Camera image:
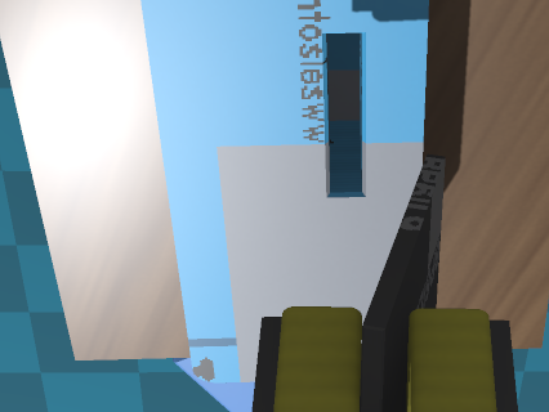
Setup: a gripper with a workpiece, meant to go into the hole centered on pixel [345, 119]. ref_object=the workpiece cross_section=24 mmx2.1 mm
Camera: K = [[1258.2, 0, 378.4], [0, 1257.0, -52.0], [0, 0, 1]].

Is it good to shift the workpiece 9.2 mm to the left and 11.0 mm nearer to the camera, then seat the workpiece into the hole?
Not yet. Tilt the workpiece's rear end 13.7° to the right and 18.1° further from the camera, pivoting on its leading end. Then make that move, and guide it straight in.
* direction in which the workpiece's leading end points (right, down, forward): [0.22, -0.33, 0.92]
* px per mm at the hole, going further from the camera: 6.1
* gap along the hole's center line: 10.1 mm
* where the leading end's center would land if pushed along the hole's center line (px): [425, 179]
